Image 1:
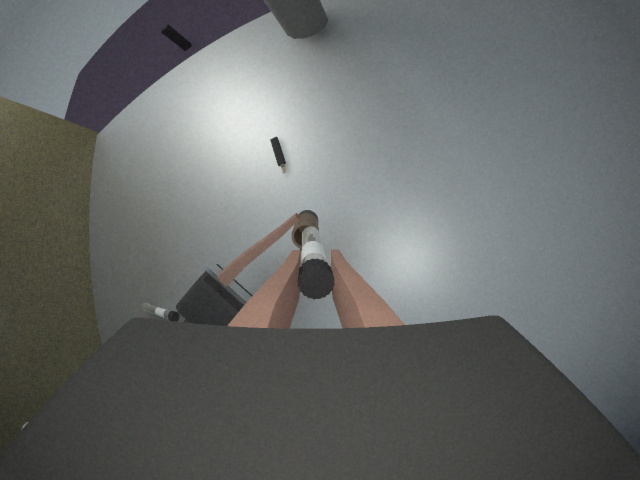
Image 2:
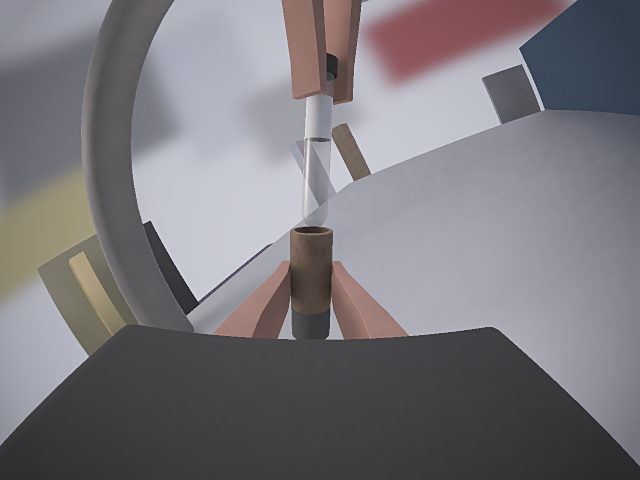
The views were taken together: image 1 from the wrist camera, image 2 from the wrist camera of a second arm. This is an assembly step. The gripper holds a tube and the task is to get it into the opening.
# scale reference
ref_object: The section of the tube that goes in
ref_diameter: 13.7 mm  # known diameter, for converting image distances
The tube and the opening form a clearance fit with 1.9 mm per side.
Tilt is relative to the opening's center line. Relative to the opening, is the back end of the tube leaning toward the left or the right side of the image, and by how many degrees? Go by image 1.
Toward the right side, 2 degrees

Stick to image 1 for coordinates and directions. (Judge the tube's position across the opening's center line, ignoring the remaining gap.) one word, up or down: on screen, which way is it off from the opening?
up

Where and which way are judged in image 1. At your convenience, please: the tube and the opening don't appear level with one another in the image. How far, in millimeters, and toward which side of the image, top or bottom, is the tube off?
Toward the top, 2.6 mm

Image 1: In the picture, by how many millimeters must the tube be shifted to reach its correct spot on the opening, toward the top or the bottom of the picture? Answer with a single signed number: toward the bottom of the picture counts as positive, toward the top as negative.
+2.6 mm

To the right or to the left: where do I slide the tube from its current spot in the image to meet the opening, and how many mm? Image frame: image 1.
To the left, 4.4 mm
